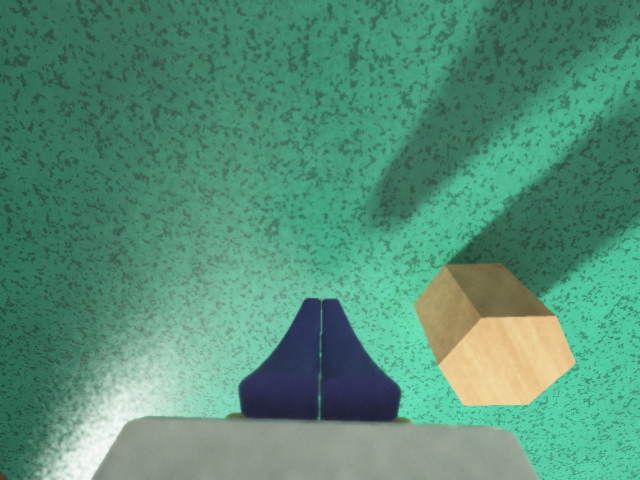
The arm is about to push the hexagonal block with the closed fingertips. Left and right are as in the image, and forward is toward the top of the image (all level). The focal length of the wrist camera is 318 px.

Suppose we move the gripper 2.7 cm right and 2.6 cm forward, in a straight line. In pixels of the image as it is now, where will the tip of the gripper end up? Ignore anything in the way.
(397, 252)

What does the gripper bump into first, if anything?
Nothing
